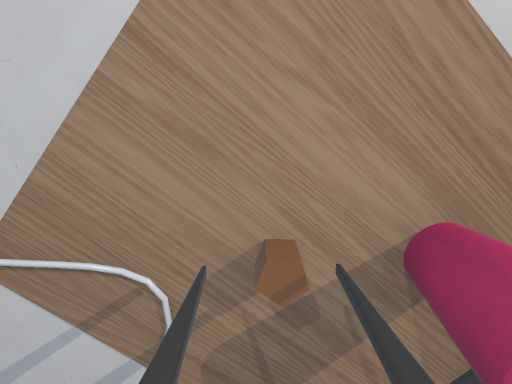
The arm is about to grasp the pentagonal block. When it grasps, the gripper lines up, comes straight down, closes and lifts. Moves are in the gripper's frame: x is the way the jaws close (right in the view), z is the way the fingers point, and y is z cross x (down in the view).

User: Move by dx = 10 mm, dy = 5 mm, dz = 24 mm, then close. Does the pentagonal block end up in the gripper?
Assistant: Yes.

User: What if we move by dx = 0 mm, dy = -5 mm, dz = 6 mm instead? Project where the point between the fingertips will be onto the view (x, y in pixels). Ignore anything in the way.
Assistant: (270, 255)
